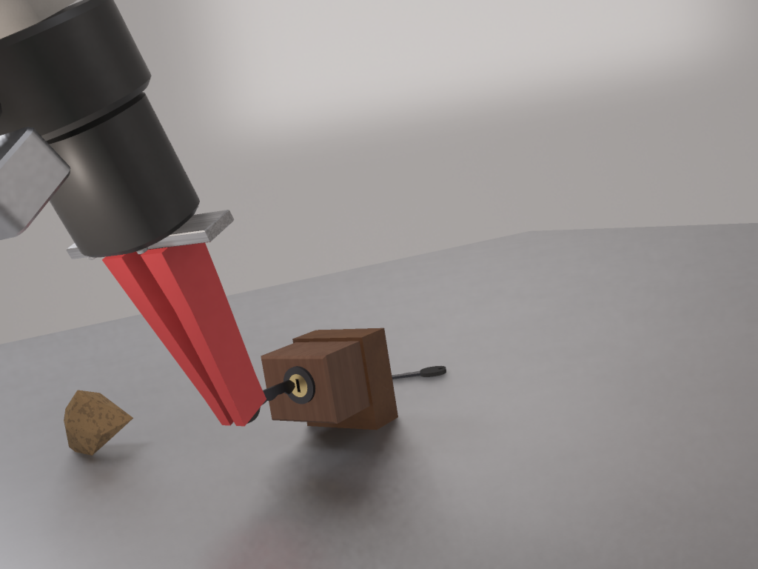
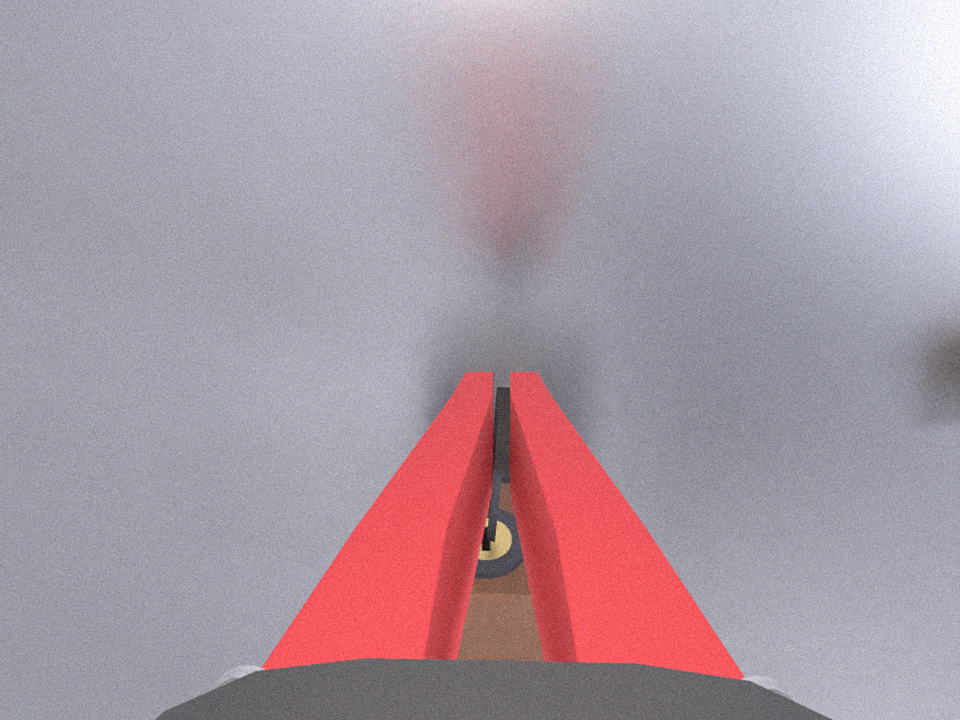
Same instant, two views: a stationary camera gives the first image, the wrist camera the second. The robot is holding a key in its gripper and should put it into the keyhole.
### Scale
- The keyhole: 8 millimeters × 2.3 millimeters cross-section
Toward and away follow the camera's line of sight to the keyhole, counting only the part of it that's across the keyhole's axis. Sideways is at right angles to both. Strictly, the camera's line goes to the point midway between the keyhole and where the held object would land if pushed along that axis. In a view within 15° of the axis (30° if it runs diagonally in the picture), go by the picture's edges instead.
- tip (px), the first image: (293, 385)
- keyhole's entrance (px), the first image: (298, 385)
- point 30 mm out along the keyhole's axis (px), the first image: (262, 401)
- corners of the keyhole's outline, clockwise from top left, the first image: (295, 378), (298, 378), (300, 392), (297, 392)
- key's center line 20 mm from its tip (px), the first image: (269, 395)
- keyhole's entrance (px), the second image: (486, 538)
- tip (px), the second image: (490, 536)
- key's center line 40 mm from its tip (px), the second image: (501, 426)
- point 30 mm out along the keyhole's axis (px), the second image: (488, 459)
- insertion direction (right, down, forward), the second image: [-0.01, 0.79, 0.61]
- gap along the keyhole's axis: 2 mm
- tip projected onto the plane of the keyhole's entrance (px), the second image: (490, 541)
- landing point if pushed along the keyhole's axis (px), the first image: (296, 383)
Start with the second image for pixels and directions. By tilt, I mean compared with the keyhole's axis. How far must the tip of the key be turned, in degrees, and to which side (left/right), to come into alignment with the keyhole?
2 degrees, right
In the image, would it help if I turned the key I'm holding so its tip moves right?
Yes
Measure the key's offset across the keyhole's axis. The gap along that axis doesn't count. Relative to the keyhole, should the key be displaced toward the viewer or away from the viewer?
Away from the viewer
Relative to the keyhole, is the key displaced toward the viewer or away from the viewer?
Toward the viewer
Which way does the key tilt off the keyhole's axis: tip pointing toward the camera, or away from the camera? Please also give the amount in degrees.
away, 1°
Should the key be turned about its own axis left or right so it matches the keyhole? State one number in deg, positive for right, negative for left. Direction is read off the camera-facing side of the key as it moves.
0
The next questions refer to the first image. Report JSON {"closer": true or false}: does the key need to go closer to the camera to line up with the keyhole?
{"closer": true}
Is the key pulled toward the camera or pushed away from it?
pushed
